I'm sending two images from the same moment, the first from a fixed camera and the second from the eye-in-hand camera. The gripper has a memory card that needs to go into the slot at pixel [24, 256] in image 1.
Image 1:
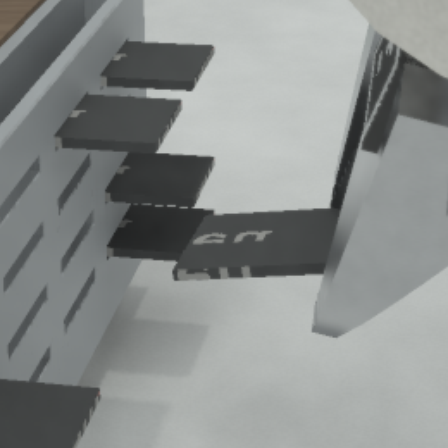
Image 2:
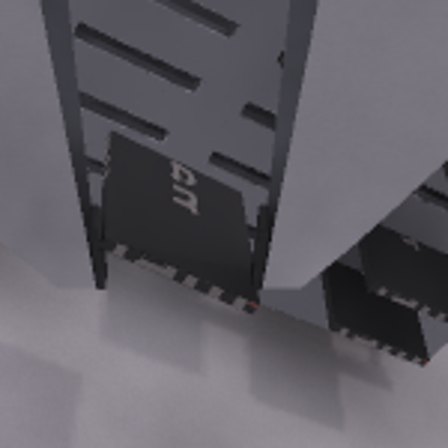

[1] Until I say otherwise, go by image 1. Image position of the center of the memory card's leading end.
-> (189, 246)
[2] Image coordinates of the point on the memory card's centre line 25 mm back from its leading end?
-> (327, 239)
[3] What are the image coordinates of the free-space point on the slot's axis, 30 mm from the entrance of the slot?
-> (189, 269)
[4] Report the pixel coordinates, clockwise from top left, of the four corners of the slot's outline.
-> (43, 220), (44, 235), (4, 295), (3, 279)
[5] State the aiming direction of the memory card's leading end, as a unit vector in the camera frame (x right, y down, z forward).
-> [-0.95, 0.05, 0.32]
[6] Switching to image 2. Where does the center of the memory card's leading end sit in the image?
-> (174, 166)
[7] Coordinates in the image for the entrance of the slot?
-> (138, 59)
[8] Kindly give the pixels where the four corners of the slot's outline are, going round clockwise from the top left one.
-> (79, 23), (202, 80), (194, 93), (72, 36)
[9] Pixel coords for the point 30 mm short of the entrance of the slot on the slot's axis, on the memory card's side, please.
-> (132, 158)
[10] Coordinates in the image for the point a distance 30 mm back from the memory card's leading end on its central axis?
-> (180, 268)
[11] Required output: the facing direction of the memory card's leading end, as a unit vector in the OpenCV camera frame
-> [-0.03, -0.55, 0.83]
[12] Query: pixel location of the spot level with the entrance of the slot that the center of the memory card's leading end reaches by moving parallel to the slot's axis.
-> (175, 71)
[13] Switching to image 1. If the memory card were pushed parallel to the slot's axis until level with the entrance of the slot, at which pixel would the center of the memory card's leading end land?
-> (35, 235)
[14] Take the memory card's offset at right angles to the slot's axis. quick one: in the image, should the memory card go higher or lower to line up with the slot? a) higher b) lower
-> b
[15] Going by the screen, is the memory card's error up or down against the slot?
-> The error is up on the screen.
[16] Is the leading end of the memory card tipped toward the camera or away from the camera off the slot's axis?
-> Away
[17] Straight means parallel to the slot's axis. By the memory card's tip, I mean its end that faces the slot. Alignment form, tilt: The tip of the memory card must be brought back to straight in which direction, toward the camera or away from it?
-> The tip must be brought back 7° toward the camera.
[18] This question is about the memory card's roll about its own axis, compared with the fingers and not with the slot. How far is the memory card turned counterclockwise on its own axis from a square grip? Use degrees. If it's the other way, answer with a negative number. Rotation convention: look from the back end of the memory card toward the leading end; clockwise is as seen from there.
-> -29
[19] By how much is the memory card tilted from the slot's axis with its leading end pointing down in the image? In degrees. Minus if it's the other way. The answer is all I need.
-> 7
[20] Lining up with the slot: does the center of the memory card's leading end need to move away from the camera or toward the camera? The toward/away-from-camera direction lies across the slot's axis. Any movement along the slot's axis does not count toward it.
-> Toward
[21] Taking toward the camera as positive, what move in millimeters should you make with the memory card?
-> 6.0 mm
